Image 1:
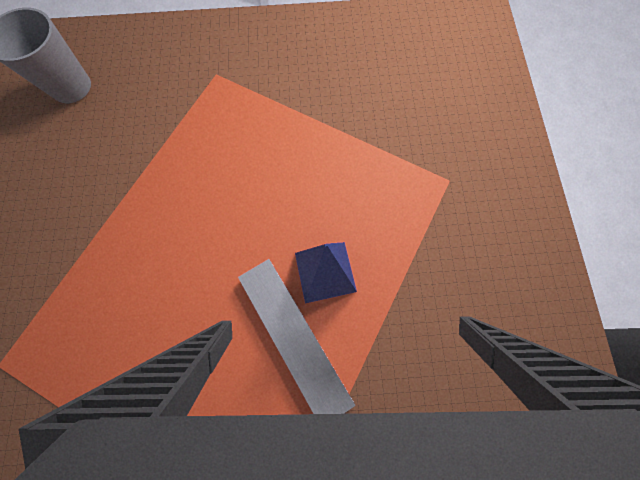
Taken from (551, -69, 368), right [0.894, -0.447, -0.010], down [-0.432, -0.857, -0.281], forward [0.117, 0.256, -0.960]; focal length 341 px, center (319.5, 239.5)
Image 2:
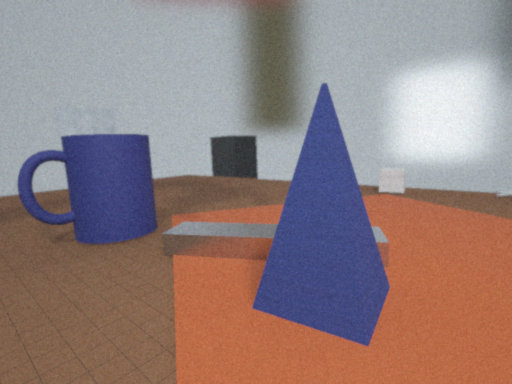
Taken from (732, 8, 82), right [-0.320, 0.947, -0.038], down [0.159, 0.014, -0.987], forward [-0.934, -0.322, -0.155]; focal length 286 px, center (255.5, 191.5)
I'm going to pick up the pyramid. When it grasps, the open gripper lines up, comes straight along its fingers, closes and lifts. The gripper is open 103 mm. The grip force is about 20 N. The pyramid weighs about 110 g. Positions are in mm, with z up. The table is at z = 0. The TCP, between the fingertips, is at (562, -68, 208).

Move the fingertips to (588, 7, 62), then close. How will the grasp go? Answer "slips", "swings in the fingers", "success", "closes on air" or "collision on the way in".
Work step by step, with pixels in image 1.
Open fingertips: (267, 246) and (377, 244)
Their height above the table: 62 mm
Way in: clear.
The fingers overlap it by 46 mm from their tips.
Width at the pads: 27 mm
Once gripped, the pads press on it about 15° from head-on.
Weight: about 110 g
Center of mass: (325, 266)
The pads can hold that.
Answer: success
